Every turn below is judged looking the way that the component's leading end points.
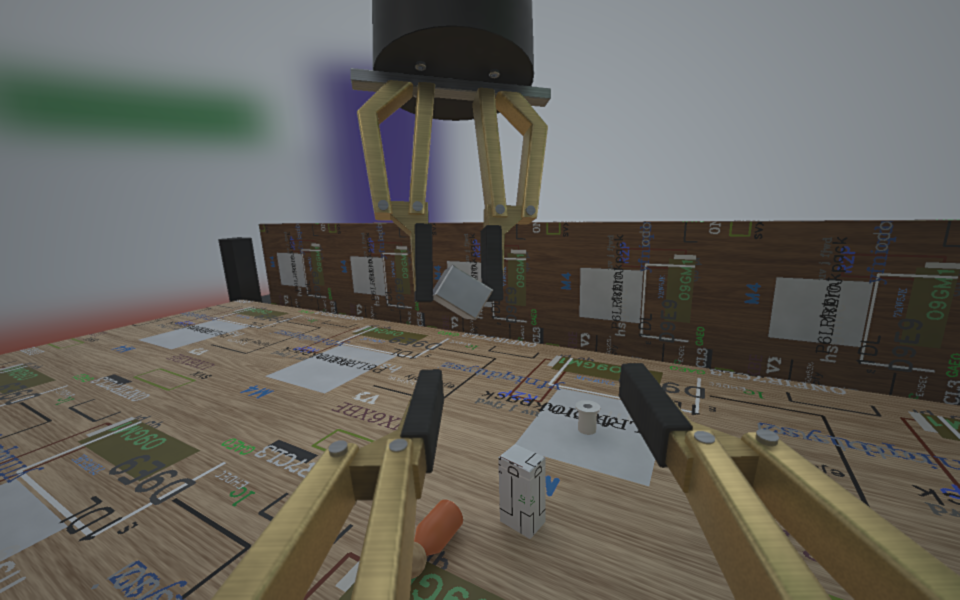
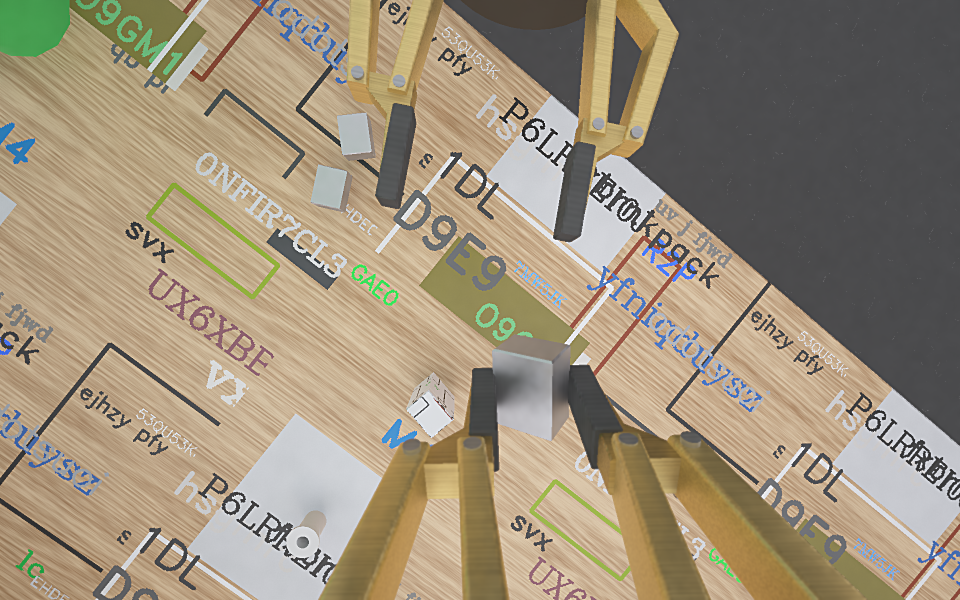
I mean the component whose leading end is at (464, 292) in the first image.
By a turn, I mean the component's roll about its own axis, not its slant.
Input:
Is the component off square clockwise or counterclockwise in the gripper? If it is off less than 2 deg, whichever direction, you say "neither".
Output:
Counterclockwise
